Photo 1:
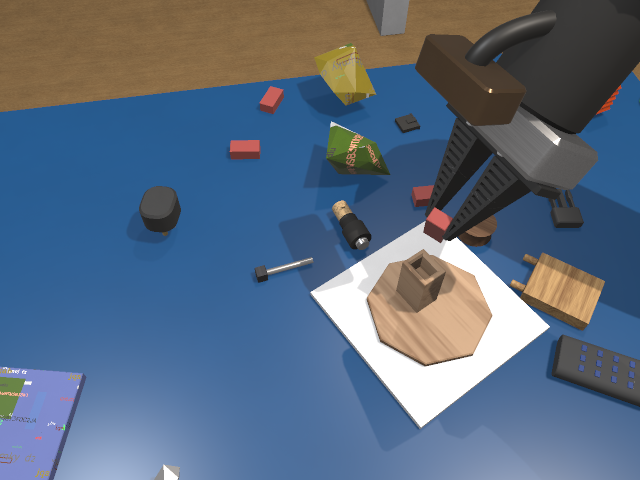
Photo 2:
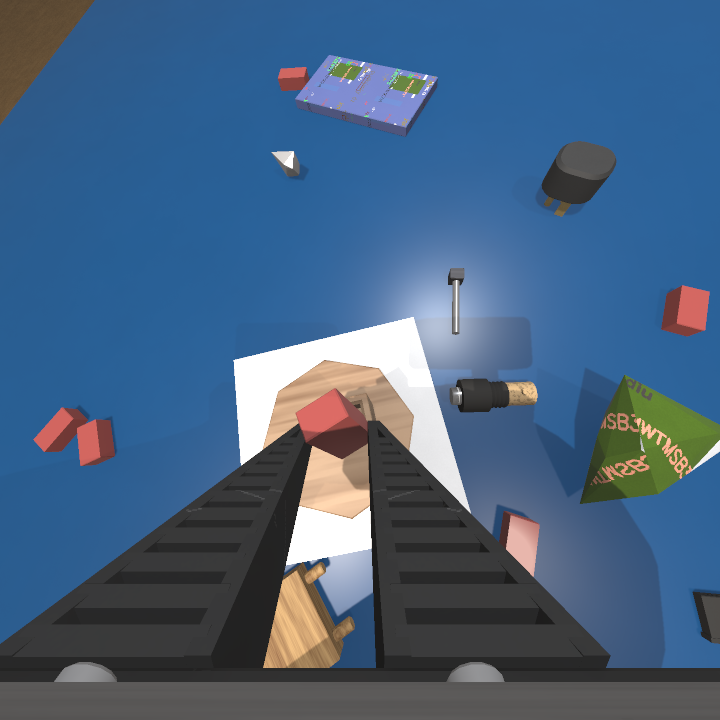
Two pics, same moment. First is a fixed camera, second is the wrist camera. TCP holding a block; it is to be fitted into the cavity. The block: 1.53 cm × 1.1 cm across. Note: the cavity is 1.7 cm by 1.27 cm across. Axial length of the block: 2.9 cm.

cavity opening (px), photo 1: [424, 266]
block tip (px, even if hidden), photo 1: [435, 232]
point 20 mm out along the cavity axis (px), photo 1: [428, 252]
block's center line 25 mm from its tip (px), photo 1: [439, 220]
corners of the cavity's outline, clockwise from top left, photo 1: [410, 263], [423, 255], [438, 270], [425, 278]
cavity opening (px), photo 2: [345, 419]
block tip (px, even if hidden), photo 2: [353, 436]
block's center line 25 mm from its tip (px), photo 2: [326, 417]
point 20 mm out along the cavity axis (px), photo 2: [338, 415]
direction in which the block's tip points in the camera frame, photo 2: [0.33, 0.47, 0.82]
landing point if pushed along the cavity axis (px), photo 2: [361, 438]
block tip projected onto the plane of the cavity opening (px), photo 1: [429, 254]
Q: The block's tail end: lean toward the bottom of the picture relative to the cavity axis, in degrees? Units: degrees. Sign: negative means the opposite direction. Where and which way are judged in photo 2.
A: -12
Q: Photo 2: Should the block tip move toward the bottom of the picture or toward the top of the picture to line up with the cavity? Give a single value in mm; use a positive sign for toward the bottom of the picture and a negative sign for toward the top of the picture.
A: -9.4
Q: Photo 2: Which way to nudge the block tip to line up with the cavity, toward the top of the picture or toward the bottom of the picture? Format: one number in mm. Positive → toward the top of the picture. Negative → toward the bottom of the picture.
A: 9.4
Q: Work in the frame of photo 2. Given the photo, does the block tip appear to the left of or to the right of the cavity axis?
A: right
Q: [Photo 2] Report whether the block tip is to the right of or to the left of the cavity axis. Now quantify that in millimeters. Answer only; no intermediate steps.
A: right, 8.2 mm
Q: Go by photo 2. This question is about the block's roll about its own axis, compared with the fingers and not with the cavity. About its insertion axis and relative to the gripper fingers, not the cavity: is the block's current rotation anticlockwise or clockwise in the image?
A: anticlockwise
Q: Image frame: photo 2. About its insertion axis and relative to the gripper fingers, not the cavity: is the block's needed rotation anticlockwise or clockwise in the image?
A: clockwise
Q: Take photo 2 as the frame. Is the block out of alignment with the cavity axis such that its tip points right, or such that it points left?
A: right
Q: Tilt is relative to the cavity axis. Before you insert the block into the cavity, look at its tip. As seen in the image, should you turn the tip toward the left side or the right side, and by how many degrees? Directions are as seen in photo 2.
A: The left side, 13 degrees
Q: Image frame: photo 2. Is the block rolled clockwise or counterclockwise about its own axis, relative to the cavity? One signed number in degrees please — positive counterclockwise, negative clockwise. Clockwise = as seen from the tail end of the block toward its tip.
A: 18
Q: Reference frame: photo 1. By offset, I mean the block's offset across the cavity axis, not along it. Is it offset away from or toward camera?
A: Away
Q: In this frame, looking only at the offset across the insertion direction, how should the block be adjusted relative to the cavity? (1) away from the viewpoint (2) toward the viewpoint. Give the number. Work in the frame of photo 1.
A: 2
